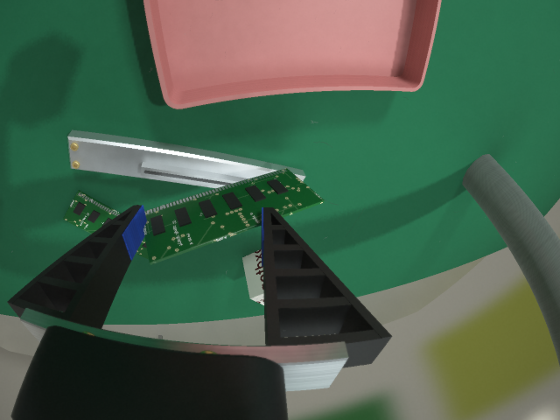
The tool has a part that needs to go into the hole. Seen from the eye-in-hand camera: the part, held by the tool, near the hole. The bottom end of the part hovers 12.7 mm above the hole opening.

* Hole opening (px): (217,182)
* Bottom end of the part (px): (217,188)
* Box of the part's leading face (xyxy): [145, 168, 283, 213]
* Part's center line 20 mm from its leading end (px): (229,206)
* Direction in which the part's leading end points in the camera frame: [-0.49, -0.55, 0.68]
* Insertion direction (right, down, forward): [-0.24, -0.73, 0.64]
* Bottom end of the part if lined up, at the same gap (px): (218,196)
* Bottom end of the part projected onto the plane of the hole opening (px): (216,175)
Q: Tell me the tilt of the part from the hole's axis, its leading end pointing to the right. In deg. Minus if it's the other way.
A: -15
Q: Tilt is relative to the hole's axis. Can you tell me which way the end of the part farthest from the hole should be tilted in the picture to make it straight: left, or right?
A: Left
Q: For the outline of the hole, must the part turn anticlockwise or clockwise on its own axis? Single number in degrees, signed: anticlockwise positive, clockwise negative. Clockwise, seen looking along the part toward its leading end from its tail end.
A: -21
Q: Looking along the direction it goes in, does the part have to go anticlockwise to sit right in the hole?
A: No
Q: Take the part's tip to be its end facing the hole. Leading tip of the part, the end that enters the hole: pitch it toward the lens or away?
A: Toward the lens
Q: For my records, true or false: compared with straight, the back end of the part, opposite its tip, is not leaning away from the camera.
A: True
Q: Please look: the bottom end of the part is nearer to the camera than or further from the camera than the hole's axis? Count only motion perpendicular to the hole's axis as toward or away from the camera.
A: Nearer
